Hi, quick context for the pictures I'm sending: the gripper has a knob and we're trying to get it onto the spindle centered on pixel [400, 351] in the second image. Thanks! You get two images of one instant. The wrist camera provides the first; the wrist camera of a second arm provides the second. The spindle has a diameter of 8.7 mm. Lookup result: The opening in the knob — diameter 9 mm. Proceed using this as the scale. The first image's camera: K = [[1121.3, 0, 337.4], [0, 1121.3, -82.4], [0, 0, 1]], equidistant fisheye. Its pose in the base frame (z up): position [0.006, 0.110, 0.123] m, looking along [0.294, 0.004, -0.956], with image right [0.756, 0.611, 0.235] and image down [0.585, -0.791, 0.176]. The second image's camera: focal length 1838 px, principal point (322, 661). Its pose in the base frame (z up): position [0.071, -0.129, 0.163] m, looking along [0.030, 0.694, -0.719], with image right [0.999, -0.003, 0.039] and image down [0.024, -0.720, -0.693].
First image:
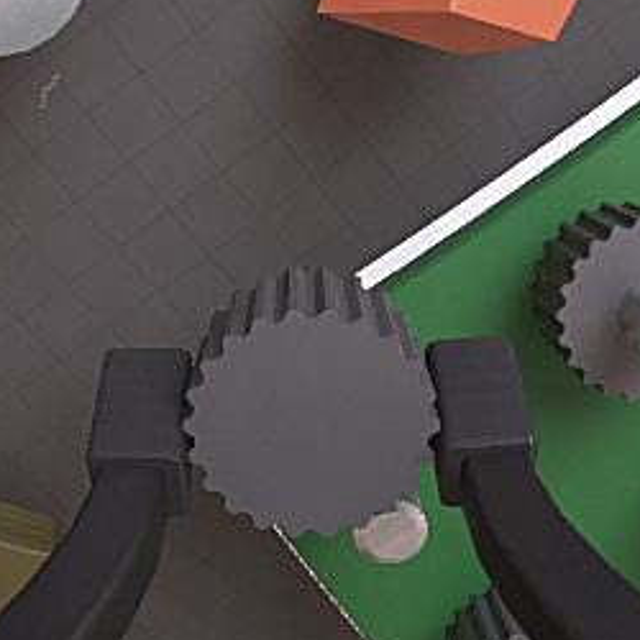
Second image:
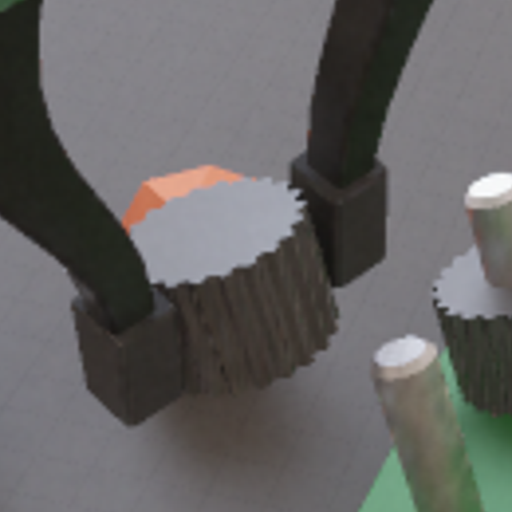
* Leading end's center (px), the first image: (309, 371)
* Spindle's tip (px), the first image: (391, 535)
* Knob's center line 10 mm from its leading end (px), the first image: (310, 403)
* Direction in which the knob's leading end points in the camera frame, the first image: [-0.04, 0.06, 1.00]
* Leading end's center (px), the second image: (248, 340)
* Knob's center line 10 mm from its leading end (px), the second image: (225, 275)
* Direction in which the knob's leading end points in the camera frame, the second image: [0.26, 0.71, 0.65]
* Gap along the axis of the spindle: 0.9 mm
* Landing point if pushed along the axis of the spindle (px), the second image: (250, 346)
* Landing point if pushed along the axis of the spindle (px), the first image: (309, 369)
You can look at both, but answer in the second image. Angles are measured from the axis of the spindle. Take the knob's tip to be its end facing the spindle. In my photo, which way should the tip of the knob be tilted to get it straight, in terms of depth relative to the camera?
Toward the camera
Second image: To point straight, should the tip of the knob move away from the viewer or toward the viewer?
toward
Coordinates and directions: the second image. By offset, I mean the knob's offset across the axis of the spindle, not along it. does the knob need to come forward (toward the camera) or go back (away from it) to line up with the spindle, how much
forward, 14.7 mm
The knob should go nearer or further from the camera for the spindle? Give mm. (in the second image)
Nearer, 14.7 mm.
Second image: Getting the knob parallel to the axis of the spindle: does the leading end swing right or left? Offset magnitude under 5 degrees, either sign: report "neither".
neither
